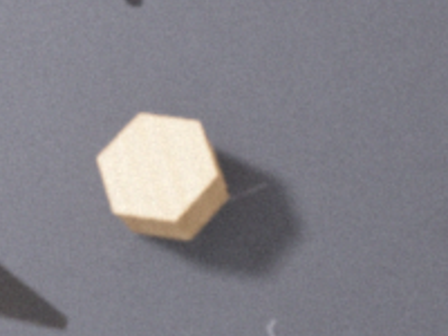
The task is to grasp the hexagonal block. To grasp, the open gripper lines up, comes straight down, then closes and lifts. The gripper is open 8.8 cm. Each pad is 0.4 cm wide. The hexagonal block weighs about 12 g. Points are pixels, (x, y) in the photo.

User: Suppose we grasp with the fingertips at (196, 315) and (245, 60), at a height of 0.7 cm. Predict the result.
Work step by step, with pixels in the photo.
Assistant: Way in: clear.
The fingers overlap it by 1.5 cm from their tips.
They only catch its edge, so the first finger pushes it aside.
Answer: A finger catches its edge, and pushes it aside.
